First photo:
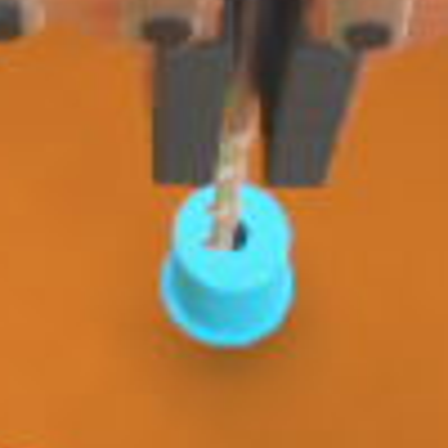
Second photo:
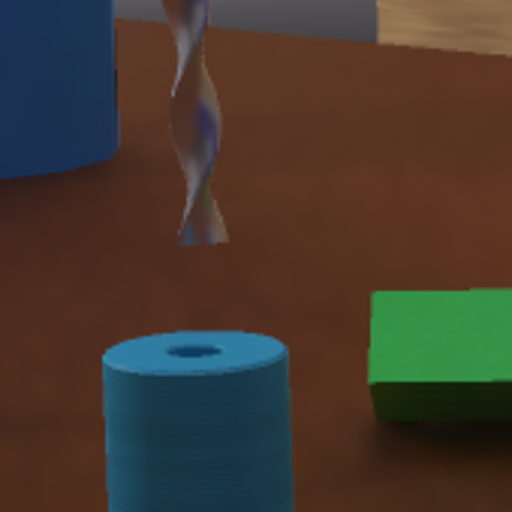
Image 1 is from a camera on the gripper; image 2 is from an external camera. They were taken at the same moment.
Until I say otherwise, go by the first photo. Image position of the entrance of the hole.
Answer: [230, 234]

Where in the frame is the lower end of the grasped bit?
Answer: [216, 245]

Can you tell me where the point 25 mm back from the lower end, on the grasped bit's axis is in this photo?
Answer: [225, 174]

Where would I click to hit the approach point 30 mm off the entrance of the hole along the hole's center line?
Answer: [239, 144]

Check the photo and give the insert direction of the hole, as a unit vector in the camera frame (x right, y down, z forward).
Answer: [-0.03, 0.27, 0.96]

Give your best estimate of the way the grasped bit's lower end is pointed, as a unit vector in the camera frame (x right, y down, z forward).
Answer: [-0.06, 0.24, 0.97]

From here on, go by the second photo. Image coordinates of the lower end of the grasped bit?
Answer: [203, 242]

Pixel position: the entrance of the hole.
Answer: [195, 350]

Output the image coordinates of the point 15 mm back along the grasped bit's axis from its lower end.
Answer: [193, 91]

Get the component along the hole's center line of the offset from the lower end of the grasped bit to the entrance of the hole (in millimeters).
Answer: 9.3 mm

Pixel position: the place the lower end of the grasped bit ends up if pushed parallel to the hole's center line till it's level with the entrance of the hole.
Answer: [206, 335]

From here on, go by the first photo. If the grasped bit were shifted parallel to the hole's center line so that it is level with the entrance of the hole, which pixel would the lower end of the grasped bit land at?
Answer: [214, 269]

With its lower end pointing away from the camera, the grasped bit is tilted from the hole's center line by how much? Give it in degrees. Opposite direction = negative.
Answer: +1.5

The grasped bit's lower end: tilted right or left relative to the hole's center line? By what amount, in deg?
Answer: left, 1.4 deg

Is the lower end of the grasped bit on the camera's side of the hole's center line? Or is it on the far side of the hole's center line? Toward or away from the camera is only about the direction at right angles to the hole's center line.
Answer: camera's side

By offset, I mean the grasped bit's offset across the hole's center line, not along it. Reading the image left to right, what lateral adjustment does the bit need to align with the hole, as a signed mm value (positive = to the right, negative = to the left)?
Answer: +2.1 mm

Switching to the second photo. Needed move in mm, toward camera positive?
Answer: 6.4 mm

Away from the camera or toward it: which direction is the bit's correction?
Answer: Toward the camera.

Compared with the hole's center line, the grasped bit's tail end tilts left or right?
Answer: left

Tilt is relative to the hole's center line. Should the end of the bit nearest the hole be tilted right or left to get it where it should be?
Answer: left
